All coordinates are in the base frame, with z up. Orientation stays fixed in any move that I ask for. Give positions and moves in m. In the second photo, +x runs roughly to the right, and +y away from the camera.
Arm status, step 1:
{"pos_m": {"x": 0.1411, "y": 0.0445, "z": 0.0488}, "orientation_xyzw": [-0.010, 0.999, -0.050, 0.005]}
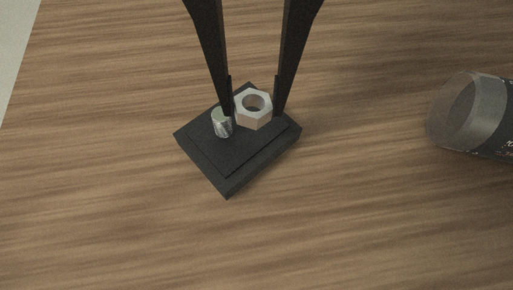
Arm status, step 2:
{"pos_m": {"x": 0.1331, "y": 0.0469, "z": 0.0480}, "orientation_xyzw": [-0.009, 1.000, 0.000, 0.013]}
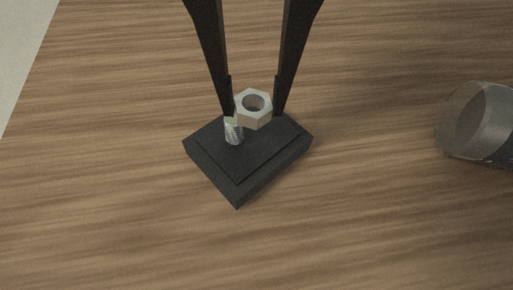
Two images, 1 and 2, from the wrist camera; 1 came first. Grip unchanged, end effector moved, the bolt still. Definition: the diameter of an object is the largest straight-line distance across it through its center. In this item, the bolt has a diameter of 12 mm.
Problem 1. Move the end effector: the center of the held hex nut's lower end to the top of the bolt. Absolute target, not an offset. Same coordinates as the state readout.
{"x": 0.1222, "y": 0.0503, "z": 0.0400}
